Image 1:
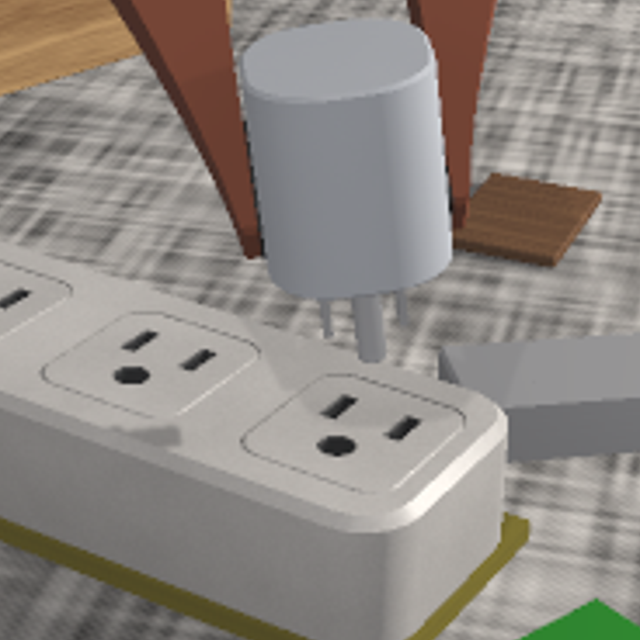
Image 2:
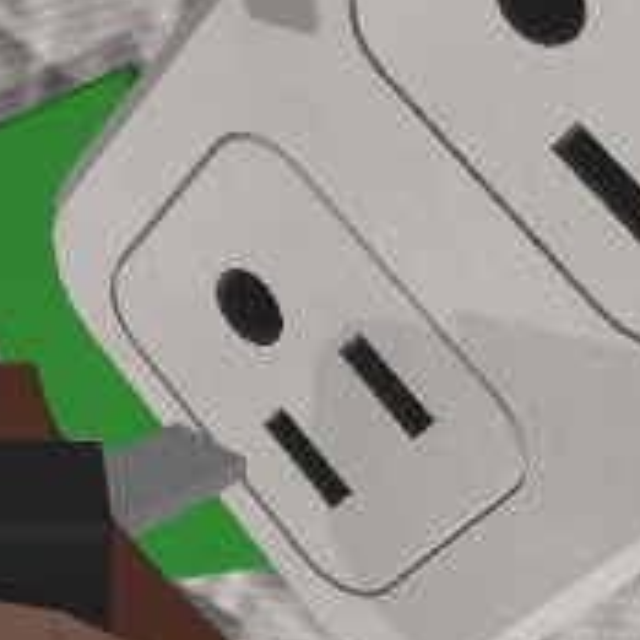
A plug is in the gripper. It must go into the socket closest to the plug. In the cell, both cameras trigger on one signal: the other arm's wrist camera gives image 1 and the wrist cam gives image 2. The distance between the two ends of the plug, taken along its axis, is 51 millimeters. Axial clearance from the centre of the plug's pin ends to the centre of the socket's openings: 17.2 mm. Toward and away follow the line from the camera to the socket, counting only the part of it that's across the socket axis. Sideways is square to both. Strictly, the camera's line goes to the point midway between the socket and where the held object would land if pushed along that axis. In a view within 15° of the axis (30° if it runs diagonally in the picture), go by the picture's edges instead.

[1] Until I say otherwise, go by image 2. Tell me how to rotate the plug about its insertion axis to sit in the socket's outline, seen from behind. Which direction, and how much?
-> Clockwise, 37.4 degrees

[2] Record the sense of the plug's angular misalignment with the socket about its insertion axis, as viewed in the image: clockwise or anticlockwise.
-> anticlockwise

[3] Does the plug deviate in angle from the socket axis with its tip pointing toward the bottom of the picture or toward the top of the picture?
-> down

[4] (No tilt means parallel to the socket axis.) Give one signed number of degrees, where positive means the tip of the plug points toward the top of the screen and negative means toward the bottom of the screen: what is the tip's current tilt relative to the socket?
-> -6.3

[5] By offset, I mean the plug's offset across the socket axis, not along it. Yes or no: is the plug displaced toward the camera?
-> No
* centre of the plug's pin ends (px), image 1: [368, 339]
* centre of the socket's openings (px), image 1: [355, 430]
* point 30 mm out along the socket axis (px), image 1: [360, 271]
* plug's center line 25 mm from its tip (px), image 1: [353, 206]
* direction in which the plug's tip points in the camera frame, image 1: [0.09, 0.89, 0.44]
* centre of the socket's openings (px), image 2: [299, 367]
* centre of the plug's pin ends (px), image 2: [157, 496]
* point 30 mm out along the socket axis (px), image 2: [31, 563]
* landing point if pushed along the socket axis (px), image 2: [303, 388]
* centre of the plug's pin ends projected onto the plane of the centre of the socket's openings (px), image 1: [365, 429]
